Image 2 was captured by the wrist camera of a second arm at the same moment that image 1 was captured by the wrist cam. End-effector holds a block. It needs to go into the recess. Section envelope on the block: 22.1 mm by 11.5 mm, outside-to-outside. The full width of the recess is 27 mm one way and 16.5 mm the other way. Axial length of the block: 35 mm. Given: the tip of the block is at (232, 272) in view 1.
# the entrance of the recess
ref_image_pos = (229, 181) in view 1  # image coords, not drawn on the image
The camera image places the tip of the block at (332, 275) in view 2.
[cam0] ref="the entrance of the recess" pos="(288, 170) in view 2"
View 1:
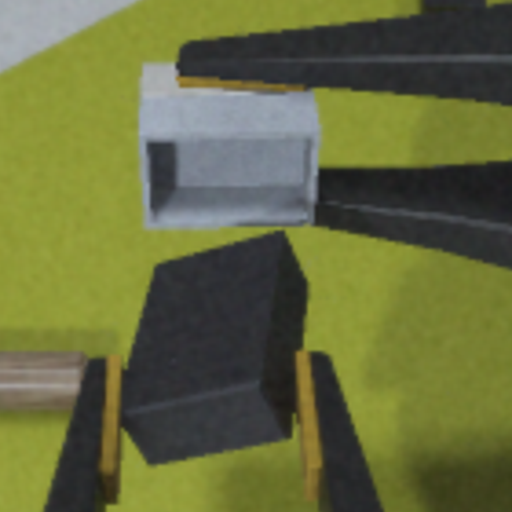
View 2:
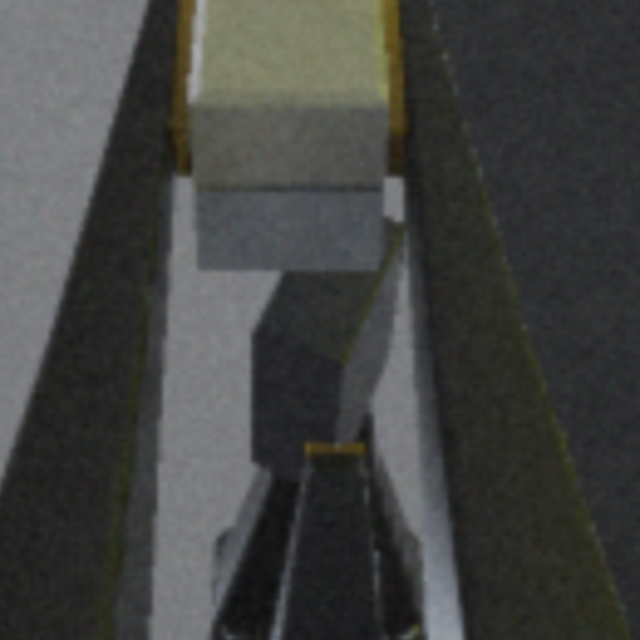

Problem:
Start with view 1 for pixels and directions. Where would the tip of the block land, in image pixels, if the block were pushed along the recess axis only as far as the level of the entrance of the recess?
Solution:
(229, 207)
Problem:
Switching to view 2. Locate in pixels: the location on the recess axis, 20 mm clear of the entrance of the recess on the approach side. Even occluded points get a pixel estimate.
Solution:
(288, 288)
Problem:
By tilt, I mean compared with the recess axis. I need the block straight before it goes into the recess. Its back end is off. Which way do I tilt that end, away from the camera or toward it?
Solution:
Toward the camera.
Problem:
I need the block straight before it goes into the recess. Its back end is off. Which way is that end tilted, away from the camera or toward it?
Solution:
Away from the camera.
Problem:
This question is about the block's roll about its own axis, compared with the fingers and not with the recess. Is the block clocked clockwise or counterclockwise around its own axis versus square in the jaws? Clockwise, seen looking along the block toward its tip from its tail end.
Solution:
counterclockwise
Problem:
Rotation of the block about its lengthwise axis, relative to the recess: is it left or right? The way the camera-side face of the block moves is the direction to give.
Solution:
left
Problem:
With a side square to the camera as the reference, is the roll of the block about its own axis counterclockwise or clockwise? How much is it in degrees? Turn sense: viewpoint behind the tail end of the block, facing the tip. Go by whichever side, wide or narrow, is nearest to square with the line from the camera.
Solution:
counterclockwise, 18 degrees
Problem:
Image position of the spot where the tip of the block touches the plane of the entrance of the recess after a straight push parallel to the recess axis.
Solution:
(335, 170)
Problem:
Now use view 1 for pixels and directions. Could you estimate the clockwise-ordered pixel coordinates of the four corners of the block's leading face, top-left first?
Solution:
(160, 263), (282, 230), (305, 281), (187, 311)
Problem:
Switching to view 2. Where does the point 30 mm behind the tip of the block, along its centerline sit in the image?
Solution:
(322, 395)
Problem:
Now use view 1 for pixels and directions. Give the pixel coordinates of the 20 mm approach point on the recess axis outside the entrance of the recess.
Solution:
(233, 256)
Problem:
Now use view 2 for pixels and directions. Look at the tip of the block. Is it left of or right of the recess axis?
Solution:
right
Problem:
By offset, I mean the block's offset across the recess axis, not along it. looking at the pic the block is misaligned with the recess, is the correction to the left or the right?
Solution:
to the left
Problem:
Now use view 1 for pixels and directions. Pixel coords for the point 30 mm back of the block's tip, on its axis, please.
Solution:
(206, 404)
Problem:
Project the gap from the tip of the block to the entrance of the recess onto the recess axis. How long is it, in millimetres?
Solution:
17.6 mm
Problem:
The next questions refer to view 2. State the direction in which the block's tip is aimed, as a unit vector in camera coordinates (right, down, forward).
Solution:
[0.02, -0.67, -0.74]
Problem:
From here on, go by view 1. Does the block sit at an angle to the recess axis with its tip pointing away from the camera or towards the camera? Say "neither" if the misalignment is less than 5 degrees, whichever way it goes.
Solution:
neither
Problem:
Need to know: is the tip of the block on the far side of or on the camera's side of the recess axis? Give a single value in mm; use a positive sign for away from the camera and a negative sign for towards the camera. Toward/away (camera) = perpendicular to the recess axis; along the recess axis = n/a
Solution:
5.2
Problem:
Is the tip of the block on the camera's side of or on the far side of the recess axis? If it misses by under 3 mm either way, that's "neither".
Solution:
far side
